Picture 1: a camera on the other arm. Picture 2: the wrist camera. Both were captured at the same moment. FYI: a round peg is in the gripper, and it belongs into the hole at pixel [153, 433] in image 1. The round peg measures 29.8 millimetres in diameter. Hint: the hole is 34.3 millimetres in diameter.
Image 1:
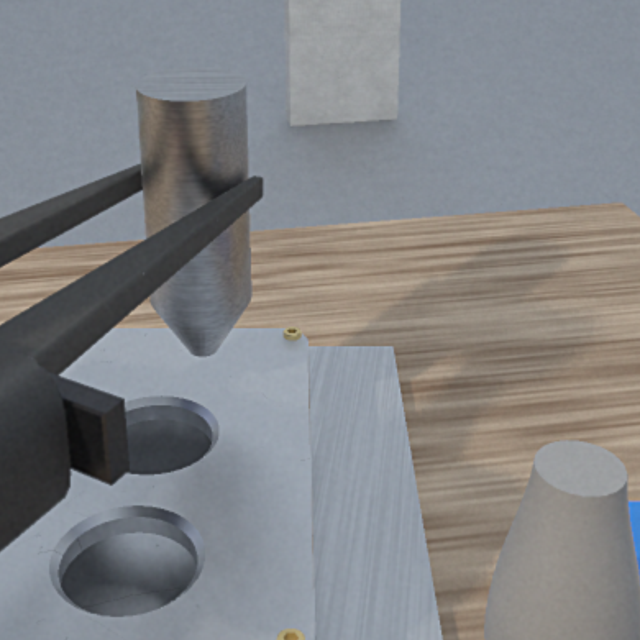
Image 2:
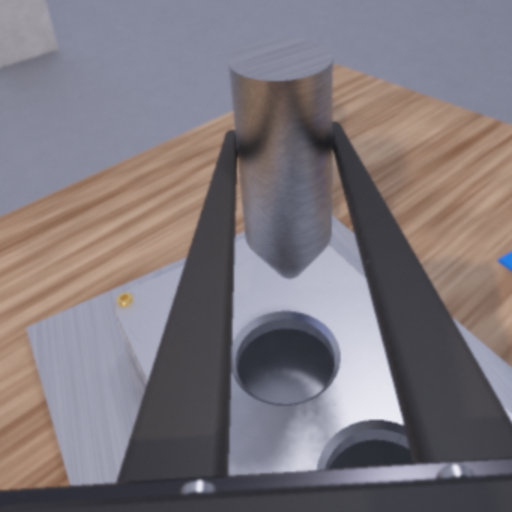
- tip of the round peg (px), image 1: (203, 348)
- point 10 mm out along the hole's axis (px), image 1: (151, 404)
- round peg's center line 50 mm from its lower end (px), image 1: (196, 196)
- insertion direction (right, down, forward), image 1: [0.02, 0.93, 0.36]
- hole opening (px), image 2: (284, 354)
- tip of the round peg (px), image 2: (289, 269)
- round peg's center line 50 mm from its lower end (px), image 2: (284, 154)
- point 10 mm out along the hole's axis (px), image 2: (283, 334)
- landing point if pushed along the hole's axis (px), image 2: (292, 306)
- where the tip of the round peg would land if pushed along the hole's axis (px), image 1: (205, 401)
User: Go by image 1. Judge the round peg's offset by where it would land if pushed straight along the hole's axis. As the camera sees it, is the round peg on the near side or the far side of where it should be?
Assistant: the far side
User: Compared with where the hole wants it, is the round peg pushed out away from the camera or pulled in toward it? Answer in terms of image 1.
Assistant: Pushed out
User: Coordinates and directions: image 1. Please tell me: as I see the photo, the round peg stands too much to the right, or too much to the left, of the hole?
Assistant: Too much to the right
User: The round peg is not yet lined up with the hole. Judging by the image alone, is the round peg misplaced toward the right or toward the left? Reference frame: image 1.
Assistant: Toward the right
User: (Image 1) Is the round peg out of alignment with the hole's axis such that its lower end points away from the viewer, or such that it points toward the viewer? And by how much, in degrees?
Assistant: away, 1°
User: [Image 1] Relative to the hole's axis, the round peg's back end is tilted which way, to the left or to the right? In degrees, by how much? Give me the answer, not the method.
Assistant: 0°
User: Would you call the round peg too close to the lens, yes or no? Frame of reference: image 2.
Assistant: No
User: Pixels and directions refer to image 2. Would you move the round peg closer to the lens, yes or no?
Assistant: Yes
